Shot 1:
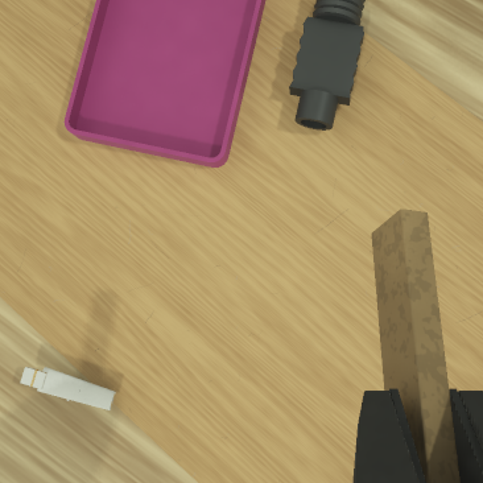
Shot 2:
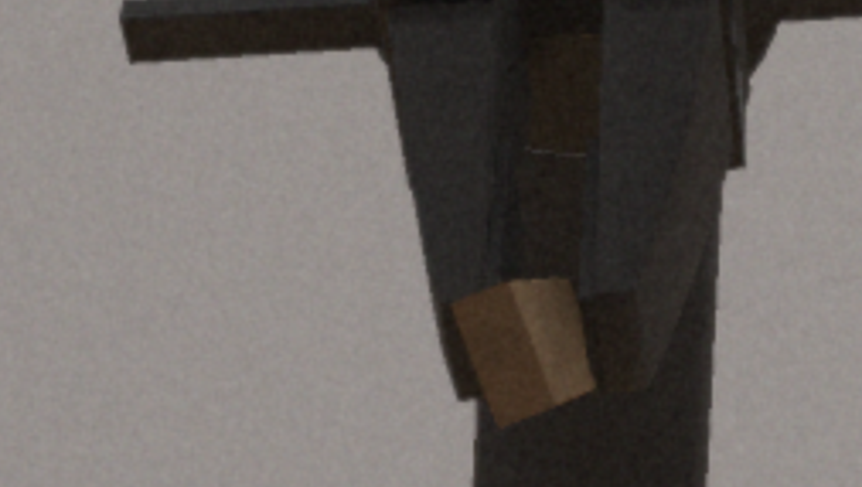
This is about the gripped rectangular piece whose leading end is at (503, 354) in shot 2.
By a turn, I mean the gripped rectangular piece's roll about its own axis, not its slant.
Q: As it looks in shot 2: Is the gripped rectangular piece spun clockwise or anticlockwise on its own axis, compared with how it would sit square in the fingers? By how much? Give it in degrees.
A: Anticlockwise, 17.7°
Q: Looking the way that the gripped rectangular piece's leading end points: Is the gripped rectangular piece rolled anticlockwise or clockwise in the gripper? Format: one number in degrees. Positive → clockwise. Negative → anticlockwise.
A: 17.7
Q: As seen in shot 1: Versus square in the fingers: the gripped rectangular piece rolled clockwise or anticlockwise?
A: Clockwise
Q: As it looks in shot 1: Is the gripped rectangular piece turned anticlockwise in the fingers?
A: No
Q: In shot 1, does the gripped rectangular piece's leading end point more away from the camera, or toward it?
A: Away
